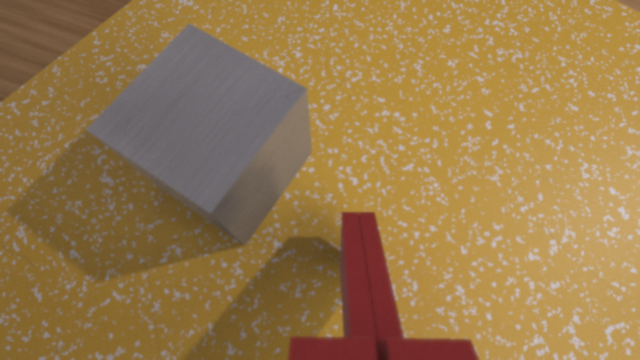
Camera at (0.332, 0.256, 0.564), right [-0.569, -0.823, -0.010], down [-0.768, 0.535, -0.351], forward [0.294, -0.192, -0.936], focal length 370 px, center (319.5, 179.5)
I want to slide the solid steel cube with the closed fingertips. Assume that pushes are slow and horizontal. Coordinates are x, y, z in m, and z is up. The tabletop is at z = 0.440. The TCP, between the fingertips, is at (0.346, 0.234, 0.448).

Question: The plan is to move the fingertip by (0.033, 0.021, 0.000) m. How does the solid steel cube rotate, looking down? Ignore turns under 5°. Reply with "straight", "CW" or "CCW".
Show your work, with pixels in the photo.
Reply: The push goes from (356, 238) to (244, 193).
In the photo, it goes mostly left.
The center of mass is at (219, 143). Projected to the push's height, it's at (228, 159).
The push's line passes below the center of mass.
Pushing left, below the center of mass, turns it clockwise.
Answer: CW
